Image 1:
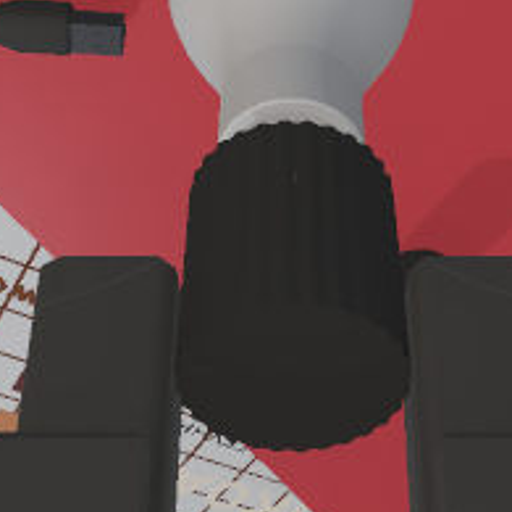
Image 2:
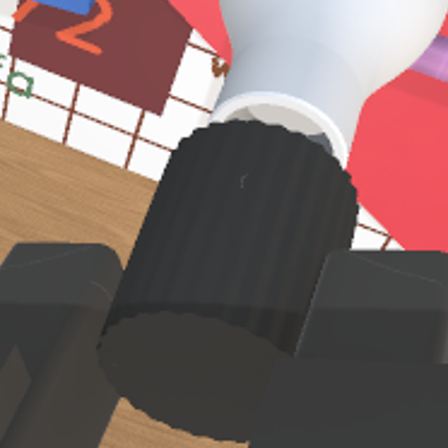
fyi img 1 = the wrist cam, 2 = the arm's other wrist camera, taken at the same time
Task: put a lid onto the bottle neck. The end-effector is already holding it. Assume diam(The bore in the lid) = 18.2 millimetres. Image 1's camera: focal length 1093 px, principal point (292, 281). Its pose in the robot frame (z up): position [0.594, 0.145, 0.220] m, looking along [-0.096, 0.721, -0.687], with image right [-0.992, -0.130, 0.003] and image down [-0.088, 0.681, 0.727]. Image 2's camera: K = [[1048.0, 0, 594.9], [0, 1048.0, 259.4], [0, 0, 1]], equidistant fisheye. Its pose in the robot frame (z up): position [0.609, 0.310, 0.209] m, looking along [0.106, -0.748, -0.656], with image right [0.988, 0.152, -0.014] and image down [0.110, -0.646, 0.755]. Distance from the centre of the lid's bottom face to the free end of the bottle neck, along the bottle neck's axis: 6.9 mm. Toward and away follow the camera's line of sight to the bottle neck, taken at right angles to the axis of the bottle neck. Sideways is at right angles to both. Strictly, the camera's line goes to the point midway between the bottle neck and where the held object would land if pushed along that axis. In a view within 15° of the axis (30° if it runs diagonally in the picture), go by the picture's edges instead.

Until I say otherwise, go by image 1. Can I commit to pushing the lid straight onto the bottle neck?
Yes. It's lined up and straight, so push it straight on.

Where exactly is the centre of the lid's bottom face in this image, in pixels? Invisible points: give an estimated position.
(291, 201)

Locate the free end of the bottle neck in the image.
(291, 160)

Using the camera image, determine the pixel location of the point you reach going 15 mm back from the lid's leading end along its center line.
(292, 302)

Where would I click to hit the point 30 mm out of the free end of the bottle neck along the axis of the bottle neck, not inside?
(291, 367)

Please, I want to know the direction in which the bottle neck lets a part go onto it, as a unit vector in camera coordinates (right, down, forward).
[0.00, -0.73, 0.69]

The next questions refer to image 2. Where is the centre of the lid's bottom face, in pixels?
(261, 193)

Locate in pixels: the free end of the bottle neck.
(275, 149)

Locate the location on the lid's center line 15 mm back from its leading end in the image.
(229, 300)

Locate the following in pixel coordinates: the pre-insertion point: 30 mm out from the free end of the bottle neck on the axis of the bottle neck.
(211, 363)

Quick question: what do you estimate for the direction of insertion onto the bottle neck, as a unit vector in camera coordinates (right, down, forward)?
[0.01, -0.76, 0.66]

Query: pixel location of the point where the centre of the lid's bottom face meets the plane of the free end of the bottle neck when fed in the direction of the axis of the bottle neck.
(275, 150)

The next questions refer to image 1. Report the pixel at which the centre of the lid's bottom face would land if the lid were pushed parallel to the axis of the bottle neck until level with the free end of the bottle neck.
(291, 159)
